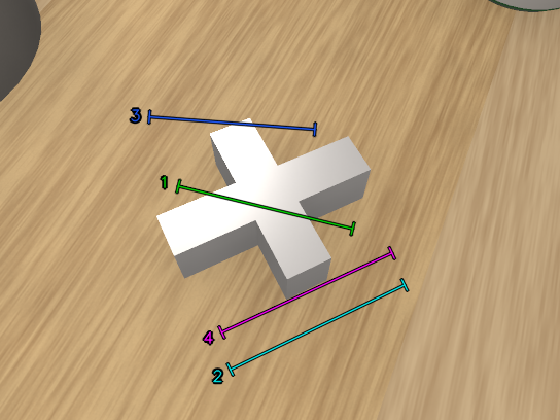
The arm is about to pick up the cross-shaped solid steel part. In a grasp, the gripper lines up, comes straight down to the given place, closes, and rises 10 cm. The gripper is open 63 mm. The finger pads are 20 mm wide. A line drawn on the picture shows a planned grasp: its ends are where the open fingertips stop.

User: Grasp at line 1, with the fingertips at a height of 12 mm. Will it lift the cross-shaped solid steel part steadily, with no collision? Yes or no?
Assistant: Yes
